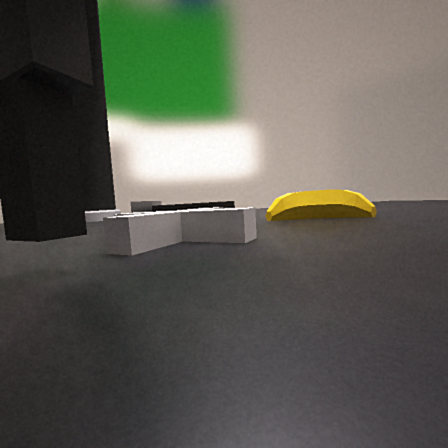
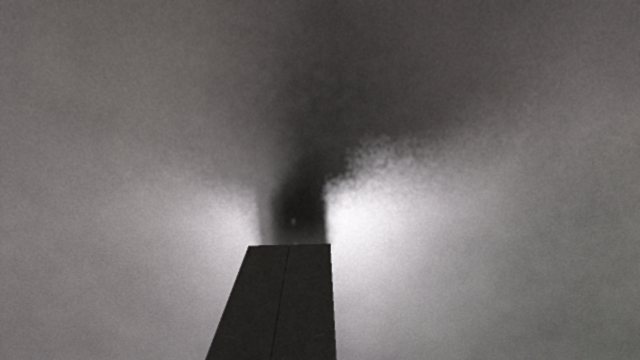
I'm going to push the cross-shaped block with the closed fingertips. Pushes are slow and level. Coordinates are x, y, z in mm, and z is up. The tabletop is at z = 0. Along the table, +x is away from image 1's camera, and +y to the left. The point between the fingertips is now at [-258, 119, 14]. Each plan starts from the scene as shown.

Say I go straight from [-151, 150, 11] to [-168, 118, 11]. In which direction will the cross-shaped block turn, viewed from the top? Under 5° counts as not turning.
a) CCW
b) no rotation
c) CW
b

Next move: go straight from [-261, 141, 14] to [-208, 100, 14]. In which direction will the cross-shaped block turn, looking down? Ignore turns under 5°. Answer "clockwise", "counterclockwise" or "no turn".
no turn

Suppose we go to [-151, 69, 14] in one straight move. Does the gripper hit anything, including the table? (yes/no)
yes

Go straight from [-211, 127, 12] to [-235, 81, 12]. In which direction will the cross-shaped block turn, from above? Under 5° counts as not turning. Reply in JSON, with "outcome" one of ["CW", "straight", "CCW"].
{"outcome": "CCW"}

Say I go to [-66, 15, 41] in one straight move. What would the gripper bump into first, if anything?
The cross-shaped block

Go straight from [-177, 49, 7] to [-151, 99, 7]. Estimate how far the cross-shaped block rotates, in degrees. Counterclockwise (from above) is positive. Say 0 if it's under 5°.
42
